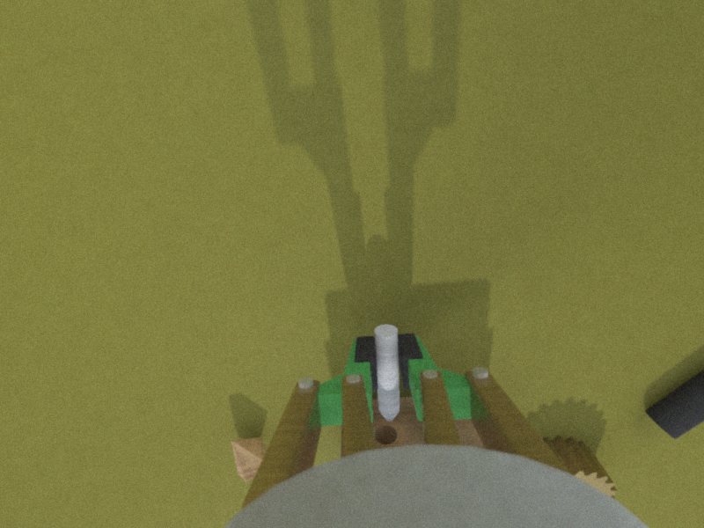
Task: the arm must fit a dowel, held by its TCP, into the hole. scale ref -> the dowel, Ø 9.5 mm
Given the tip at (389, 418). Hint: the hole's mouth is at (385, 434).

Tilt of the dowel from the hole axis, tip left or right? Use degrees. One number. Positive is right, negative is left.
-1.3

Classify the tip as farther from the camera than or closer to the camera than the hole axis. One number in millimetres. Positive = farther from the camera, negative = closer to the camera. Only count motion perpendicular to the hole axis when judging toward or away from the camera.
8.4

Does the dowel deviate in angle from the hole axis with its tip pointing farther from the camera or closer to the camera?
closer

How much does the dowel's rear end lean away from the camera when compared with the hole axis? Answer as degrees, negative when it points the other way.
3.3
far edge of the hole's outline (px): (385, 425)
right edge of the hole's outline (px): (397, 434)
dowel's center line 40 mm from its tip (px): (386, 343)
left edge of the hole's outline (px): (374, 435)
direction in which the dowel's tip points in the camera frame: [0.07, 0.93, 0.35]

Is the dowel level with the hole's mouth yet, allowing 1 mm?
yes
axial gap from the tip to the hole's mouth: 0.3 mm
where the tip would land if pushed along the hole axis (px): (389, 418)
